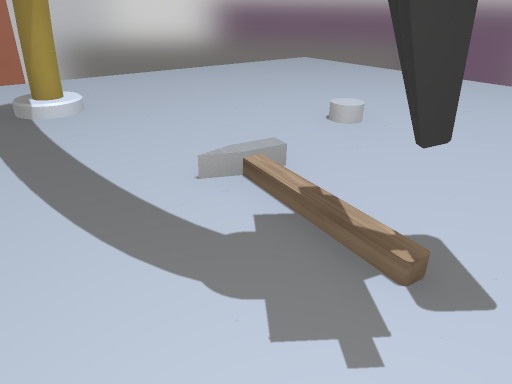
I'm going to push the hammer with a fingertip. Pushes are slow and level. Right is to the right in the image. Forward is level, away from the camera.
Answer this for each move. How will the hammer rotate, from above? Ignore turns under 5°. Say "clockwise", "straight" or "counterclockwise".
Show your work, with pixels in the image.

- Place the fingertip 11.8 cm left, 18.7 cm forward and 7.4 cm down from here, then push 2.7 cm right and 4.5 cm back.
Center of mass: (255, 161)
Path: (230, 152) to (256, 169)
Looking along the push, its line passes 0.1 cm right of the center of mass.
That leaves almost no lever to turn it.
Answer: straight
